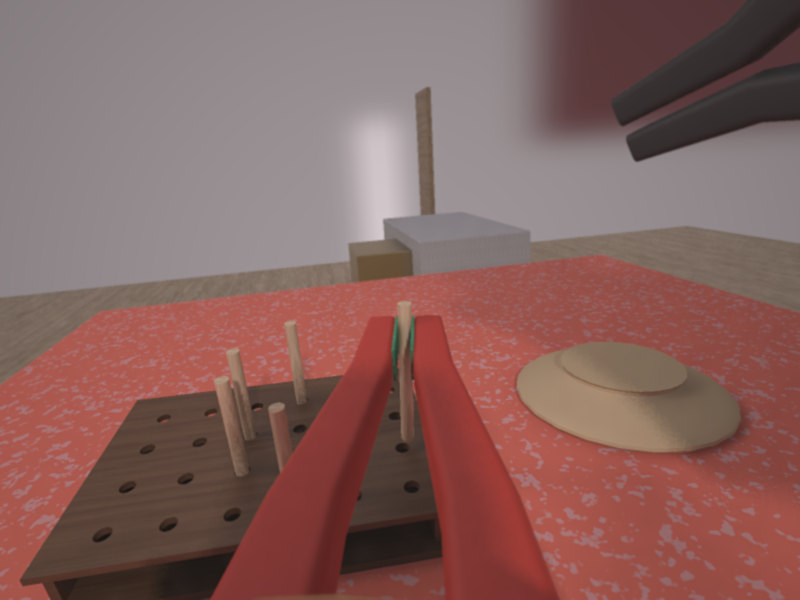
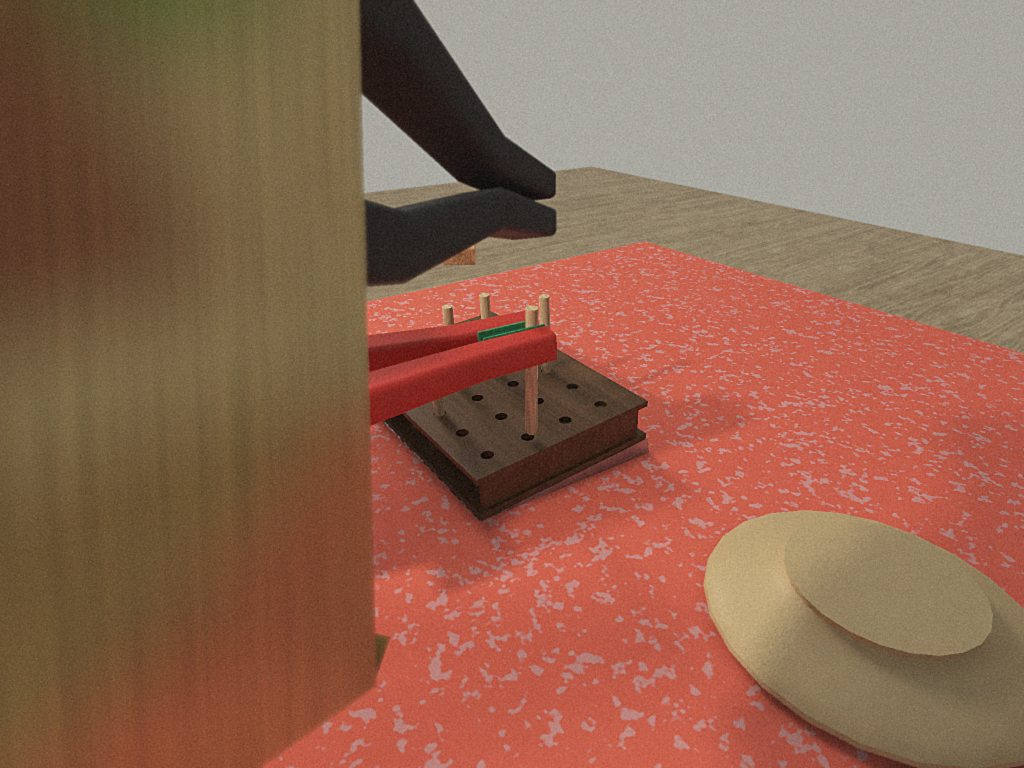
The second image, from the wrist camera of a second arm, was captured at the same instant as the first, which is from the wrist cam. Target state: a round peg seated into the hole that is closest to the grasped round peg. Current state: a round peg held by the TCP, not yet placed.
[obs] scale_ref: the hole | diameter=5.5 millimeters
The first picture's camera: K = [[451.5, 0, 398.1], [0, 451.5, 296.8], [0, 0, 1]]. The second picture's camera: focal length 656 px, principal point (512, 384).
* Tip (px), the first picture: (407, 440)
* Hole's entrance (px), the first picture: (402, 447)
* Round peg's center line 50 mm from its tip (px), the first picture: (404, 319)
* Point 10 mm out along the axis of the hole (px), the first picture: (401, 426)
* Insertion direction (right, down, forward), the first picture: [0.05, 0.92, 0.38]
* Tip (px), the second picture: (531, 434)
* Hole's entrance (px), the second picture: (527, 436)
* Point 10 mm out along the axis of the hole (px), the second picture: (526, 416)
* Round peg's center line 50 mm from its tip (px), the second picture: (531, 322)
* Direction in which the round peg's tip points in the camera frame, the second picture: [0.01, 0.86, 0.51]
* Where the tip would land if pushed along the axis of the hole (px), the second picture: (531, 438)
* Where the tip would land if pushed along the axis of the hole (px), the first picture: (407, 446)

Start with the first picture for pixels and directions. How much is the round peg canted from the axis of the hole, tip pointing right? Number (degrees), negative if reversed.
-1

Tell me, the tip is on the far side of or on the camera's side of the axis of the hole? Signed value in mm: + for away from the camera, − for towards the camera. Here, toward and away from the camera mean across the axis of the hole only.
0.8

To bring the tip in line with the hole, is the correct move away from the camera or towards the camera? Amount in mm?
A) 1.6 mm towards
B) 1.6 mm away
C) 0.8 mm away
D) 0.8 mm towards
D

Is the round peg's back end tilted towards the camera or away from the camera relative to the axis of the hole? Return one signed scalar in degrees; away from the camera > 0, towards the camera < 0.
2

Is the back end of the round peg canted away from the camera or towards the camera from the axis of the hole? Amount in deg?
Away, 2 deg
